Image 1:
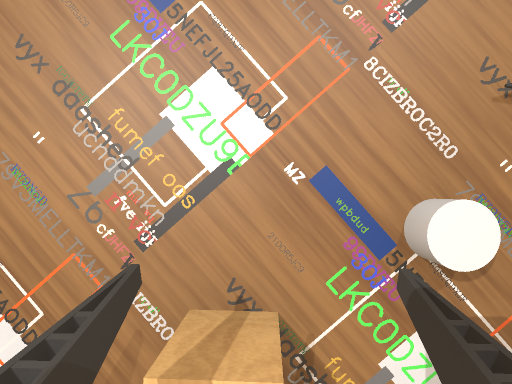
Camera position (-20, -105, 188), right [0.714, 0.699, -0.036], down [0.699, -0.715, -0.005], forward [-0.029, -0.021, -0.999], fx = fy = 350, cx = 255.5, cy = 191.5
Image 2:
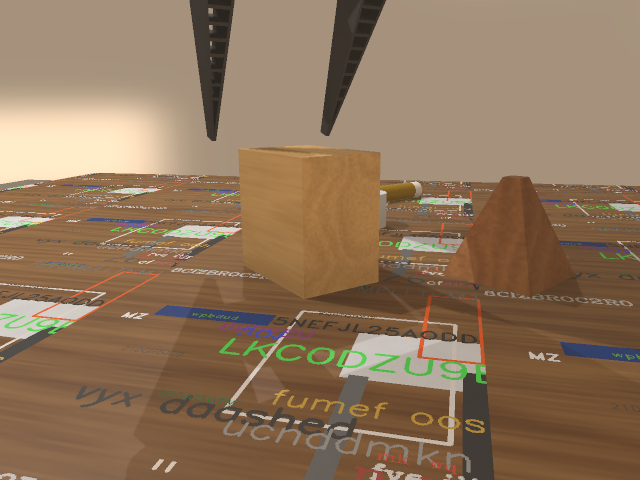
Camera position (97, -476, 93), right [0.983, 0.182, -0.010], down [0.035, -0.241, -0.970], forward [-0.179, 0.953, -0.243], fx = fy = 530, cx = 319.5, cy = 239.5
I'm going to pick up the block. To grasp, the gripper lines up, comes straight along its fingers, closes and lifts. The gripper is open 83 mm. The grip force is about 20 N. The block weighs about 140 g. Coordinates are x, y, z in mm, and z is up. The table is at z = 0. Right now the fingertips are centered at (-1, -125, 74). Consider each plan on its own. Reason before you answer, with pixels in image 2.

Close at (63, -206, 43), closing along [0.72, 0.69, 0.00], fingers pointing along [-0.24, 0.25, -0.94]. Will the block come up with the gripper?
Open fingertips: (282, 216) and (411, 198)
Their height above the table: 43 mm
Way in: clear.
The fingers overlap it by 23 mm from their tips.
Width at the pads: 47 mm
Once gripped, the pads press on it head-on.
Weight: about 140 g
Center of mass: (306, 213)
The pads can hold that.
Answer: Yes

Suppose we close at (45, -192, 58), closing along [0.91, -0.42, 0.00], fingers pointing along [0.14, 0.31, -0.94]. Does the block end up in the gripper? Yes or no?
Open fingertips: (262, 169) and (388, 179)
Their height above the table: 58 mm
Way in: a finger hits the block at (252, 150).
Answer: No

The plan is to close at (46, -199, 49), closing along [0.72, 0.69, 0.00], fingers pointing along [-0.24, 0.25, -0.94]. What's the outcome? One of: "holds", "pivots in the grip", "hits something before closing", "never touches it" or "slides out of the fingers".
Open fingertips: (249, 200) and (380, 185)
Their height above the table: 49 mm
Way in: clear.
The fingers overlap it by 24 mm from their tips.
Width at the pads: 47 mm
Once gripped, the pads press on it head-on.
Weight: about 140 g
Center of mass: (306, 213)
The pads can hold that.
Answer: holds
